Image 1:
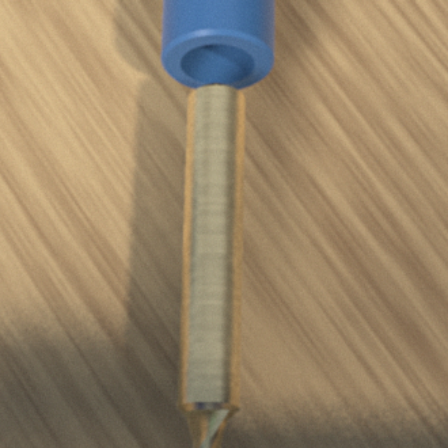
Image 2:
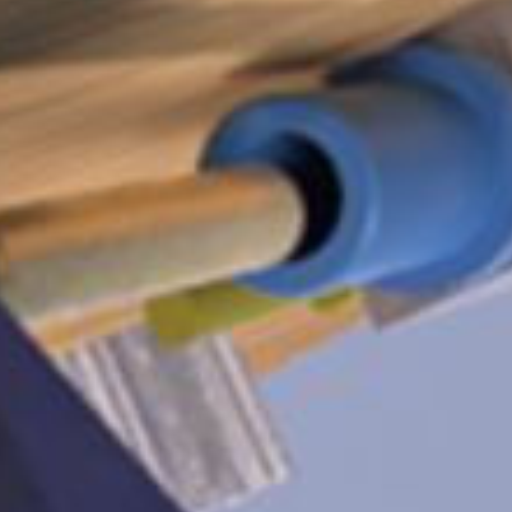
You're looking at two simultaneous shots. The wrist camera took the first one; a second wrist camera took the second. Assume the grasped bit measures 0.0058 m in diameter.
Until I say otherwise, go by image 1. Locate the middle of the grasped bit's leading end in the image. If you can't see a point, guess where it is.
(216, 95)
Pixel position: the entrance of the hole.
(217, 64)
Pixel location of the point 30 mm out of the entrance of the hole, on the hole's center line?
(211, 346)
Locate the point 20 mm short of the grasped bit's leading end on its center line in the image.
(211, 282)
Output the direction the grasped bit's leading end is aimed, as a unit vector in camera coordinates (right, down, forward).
[0.03, -0.97, 0.26]
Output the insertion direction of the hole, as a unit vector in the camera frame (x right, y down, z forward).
[0.03, -0.97, 0.25]
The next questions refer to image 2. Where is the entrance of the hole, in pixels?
(281, 196)
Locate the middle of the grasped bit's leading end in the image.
(258, 214)
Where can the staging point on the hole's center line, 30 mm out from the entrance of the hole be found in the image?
(18, 248)
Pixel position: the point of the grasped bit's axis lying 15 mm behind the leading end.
(135, 240)
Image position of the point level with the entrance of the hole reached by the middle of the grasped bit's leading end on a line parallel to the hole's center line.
(286, 208)
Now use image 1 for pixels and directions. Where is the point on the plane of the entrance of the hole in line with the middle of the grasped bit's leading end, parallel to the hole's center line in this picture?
(217, 61)
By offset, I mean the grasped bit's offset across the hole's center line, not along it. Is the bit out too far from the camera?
No
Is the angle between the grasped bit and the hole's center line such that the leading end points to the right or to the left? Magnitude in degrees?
0.3° right
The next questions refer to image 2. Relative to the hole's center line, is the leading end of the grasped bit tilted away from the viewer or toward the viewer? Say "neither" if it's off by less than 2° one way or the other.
neither
